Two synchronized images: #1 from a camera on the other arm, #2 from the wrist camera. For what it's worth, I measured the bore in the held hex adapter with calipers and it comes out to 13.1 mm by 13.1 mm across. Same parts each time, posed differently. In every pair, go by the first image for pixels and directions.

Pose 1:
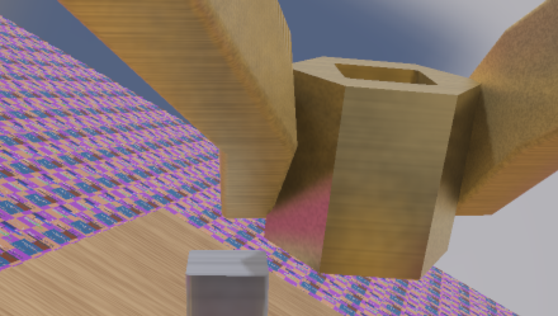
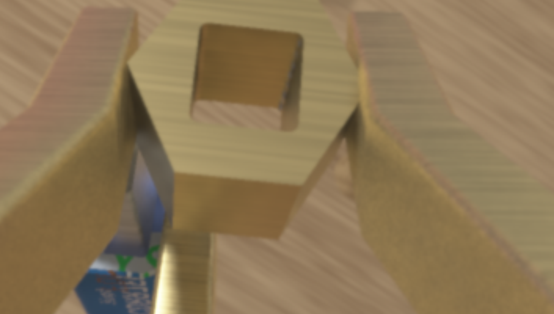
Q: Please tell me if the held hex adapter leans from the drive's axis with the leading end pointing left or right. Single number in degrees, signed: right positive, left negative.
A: -4
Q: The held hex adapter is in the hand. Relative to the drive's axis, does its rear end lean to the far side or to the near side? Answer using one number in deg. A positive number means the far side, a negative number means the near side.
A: -4
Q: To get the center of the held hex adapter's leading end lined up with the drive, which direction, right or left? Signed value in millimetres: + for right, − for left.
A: -20.3

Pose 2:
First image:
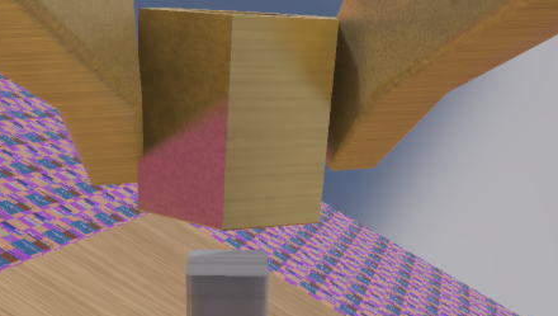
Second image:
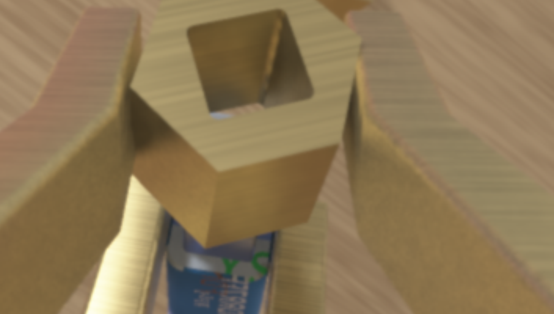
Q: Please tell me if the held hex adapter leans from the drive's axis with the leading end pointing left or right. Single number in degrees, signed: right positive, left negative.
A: -2
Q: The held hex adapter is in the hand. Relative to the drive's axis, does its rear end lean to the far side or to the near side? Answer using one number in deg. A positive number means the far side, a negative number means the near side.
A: 0
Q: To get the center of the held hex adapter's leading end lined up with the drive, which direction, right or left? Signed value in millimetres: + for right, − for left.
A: -0.7

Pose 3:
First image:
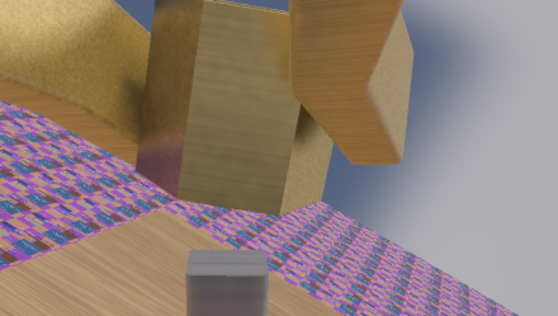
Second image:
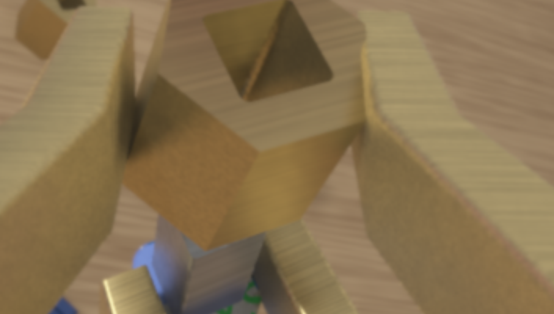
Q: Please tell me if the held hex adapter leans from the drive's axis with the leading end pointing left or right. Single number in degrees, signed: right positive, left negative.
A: -9
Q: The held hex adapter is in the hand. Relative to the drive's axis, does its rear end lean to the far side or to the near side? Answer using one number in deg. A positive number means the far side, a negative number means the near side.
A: 0
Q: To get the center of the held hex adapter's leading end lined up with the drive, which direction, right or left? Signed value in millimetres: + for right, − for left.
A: -0.1

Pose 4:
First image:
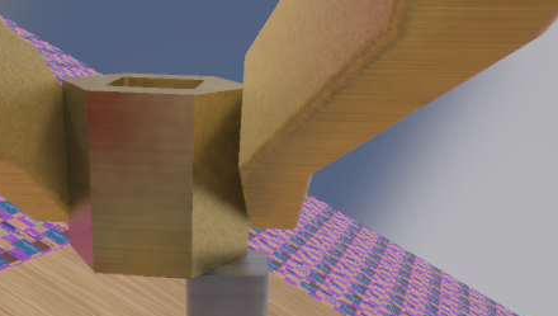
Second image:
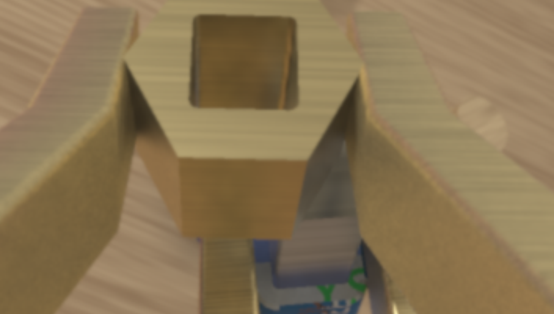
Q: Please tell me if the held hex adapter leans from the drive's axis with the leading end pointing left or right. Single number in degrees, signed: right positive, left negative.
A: -1
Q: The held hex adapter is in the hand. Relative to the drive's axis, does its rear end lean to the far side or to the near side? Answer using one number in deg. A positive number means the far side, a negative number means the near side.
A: 0
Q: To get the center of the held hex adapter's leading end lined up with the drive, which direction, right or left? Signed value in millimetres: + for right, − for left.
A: 11.2

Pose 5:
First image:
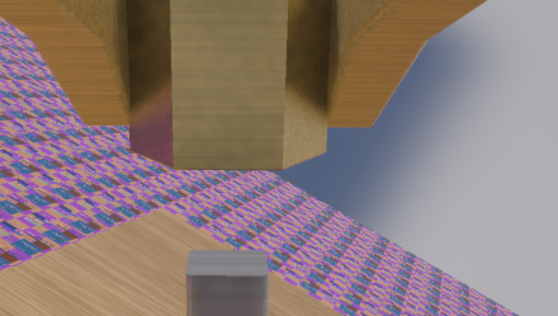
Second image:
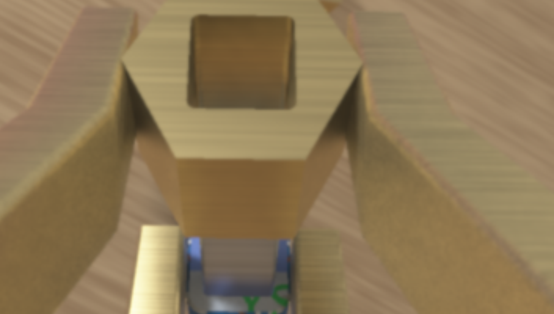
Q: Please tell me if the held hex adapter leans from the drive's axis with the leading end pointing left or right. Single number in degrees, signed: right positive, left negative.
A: 0
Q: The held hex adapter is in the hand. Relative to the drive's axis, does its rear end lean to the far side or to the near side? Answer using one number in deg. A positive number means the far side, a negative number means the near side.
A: 0
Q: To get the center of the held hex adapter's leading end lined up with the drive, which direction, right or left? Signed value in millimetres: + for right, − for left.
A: 0.0
